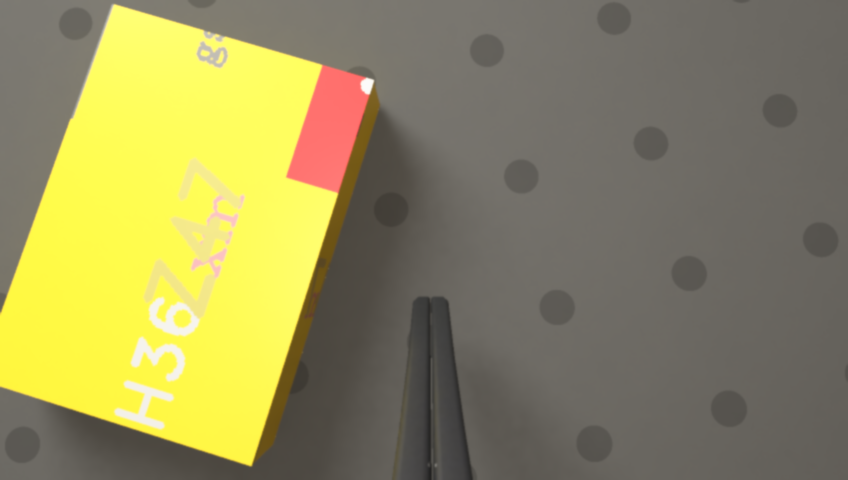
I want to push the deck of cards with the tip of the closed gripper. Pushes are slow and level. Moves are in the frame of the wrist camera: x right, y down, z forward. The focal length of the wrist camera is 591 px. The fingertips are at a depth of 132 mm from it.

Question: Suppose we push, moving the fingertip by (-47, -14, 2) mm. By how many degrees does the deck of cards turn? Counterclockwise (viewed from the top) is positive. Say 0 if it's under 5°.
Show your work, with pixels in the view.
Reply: The push goes from (430, 304) to (223, 241).
In the view, it goes mostly left.
The center of mass is at (195, 230). Projected to the push's height, it's at (190, 229).
The push's line passes through the center of mass.
Pushing left, through the center of mass, slides it with almost no turn.
Answer: 0

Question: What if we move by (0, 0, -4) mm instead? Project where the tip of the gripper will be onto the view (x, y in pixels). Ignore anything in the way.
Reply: (430, 307)

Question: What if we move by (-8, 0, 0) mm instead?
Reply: (393, 304)

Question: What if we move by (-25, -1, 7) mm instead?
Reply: (323, 296)

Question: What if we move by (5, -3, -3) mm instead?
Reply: (454, 290)

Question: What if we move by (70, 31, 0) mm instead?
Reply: (743, 444)
